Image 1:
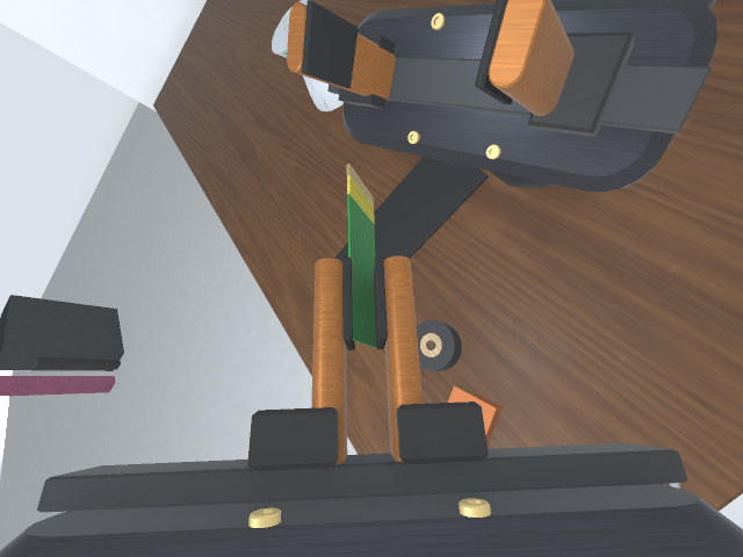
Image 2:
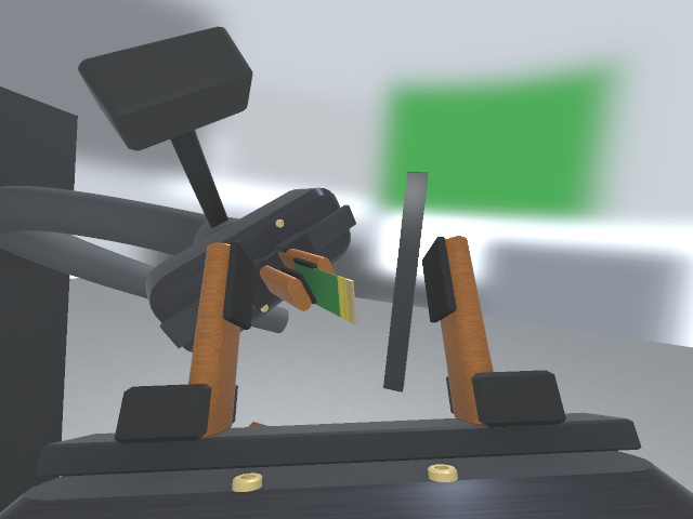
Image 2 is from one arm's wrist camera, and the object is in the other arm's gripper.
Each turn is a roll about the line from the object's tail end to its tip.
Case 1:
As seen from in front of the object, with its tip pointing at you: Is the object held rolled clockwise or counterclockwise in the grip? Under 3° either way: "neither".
Clockwise

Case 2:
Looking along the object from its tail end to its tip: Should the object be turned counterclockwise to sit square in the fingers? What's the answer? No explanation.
No

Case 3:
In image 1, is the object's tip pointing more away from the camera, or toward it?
Away

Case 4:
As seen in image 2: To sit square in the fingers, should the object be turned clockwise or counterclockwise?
Counterclockwise
